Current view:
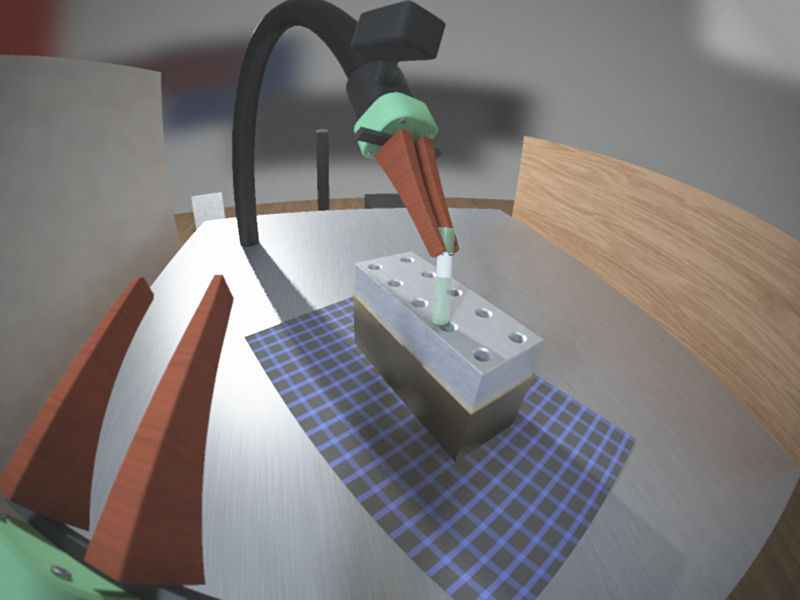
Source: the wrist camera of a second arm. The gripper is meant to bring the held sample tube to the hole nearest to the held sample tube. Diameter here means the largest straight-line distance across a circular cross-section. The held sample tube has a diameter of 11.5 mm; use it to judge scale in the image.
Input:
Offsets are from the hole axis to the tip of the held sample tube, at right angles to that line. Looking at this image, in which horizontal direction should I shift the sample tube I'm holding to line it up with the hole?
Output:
To the right.
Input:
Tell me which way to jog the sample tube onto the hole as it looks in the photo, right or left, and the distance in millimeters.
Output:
Right, 6.0 millimeters
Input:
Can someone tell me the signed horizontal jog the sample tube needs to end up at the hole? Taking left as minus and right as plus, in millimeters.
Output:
+6.0 mm
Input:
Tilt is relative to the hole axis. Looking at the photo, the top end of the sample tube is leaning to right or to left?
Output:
left
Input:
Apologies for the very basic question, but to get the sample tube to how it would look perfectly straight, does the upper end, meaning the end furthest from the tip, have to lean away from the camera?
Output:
No
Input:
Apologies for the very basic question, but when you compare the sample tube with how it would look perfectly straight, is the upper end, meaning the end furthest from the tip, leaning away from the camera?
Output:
Yes
